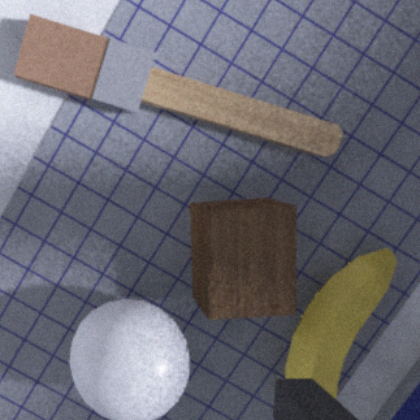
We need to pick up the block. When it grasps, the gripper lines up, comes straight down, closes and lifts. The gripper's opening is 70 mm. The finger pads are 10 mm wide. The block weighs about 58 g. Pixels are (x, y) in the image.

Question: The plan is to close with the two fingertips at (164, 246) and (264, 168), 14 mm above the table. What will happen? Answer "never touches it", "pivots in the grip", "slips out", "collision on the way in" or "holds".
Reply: slips out
